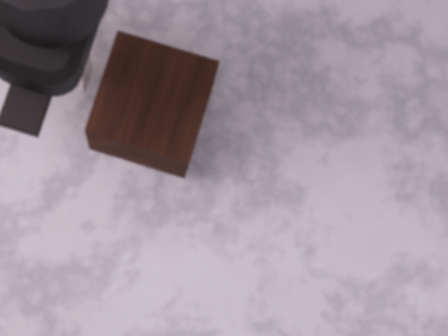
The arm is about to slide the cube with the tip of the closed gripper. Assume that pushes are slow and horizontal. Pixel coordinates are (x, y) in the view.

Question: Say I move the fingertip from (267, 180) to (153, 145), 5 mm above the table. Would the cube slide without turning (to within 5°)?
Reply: No
